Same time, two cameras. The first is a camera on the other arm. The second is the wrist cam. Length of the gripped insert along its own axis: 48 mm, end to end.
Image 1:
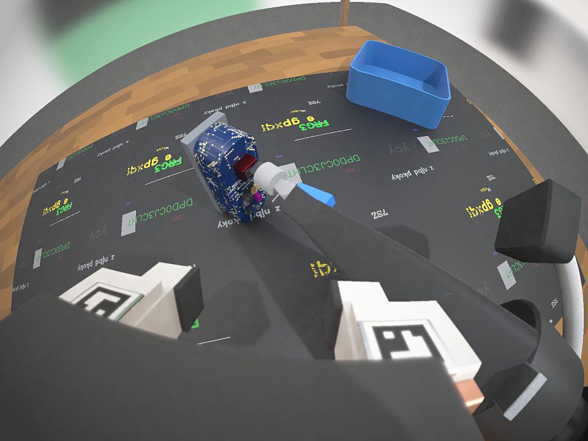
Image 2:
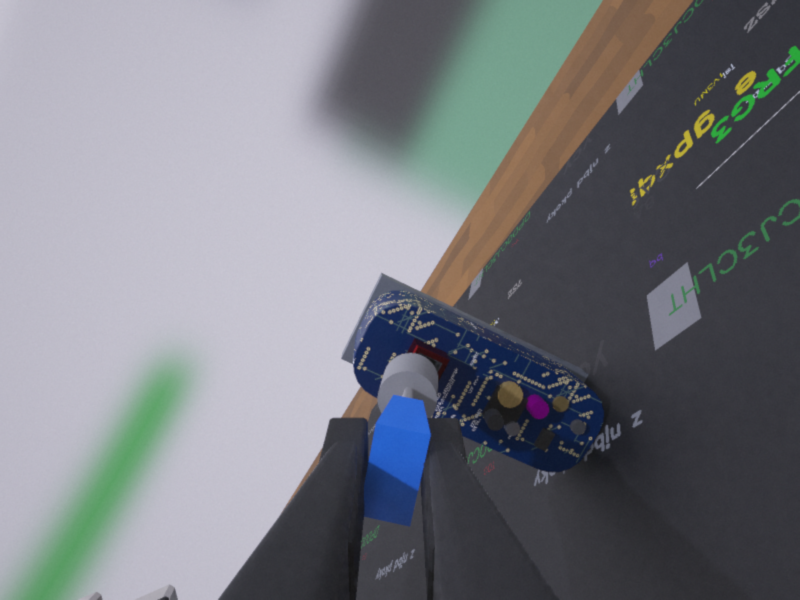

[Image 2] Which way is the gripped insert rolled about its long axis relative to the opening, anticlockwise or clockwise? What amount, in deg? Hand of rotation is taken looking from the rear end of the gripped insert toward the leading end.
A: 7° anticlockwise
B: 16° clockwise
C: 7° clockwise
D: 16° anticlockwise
D

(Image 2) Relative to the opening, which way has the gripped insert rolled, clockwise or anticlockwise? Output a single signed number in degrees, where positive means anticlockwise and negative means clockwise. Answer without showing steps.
16

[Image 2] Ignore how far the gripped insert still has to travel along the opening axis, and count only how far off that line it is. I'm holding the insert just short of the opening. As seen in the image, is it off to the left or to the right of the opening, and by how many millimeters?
To the left, 2.6 mm

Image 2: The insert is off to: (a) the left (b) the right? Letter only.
a

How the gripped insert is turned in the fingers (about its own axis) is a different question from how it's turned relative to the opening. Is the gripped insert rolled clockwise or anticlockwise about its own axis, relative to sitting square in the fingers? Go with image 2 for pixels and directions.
Clockwise

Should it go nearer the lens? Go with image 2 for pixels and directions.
No

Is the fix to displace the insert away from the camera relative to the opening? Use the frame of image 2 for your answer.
Yes

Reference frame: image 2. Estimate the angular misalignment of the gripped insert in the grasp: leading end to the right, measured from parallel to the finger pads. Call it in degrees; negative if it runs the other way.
5

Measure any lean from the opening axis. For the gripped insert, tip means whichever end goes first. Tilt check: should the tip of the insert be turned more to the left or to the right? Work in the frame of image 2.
left

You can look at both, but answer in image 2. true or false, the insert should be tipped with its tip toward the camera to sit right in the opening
false

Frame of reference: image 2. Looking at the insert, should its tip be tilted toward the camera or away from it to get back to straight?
away
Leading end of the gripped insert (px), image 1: (255, 168)
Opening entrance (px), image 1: (251, 170)
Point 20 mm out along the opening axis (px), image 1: (278, 186)
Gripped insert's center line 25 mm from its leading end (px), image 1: (286, 189)
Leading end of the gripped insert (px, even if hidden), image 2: (412, 369)
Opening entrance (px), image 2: (423, 372)
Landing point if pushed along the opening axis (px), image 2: (411, 364)
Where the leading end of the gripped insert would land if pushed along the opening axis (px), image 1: (250, 165)
